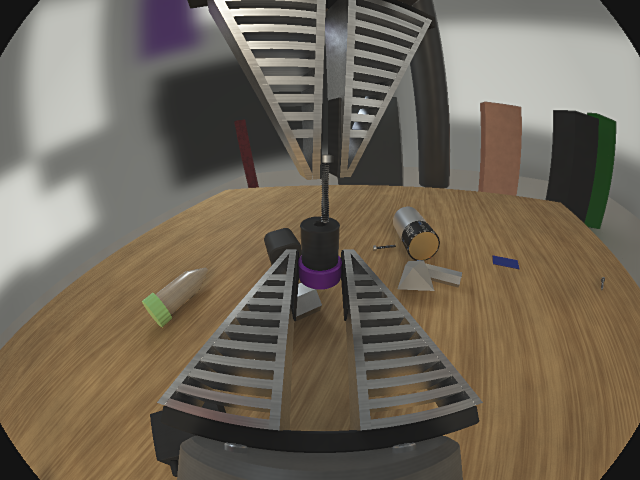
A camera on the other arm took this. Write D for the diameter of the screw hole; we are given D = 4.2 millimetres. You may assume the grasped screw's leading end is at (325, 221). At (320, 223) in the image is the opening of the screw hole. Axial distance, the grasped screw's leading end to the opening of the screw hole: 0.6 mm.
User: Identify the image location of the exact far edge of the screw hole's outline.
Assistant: (320, 221)
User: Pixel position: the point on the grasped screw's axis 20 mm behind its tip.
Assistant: (325, 165)
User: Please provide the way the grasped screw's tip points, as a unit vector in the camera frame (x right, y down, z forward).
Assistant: [0.01, 0.96, 0.29]
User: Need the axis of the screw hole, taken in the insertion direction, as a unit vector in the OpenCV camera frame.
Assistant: [0.00, 0.88, 0.48]
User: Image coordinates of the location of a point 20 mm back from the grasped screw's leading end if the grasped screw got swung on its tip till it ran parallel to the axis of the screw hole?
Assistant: (325, 166)
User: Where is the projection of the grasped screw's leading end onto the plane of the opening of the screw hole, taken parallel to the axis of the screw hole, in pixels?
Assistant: (325, 223)
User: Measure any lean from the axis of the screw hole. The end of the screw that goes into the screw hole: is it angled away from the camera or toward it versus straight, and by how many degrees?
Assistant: Toward the camera, 12°
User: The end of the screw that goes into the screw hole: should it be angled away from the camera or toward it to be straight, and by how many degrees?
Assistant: Away from the camera, 12°
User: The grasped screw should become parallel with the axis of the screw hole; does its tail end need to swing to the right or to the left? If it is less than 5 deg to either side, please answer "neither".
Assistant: neither
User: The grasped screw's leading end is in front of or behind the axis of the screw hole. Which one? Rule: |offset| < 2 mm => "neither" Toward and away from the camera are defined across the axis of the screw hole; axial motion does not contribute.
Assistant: neither
